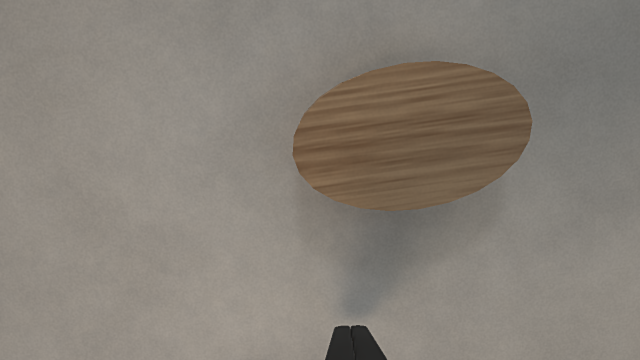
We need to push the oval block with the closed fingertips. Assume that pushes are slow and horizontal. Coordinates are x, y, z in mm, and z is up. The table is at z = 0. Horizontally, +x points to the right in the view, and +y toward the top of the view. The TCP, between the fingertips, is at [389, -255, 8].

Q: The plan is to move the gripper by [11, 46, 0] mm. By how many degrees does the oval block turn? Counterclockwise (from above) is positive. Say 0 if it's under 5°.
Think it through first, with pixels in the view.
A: The push goes from [350, 333] to [393, 176].
In the view, it goes mostly up.
The center of mass is at [405, 135].
The push's line passes through the center of mass.
Pushing up, through the center of mass, slides it with almost no turn.
Answer: 0
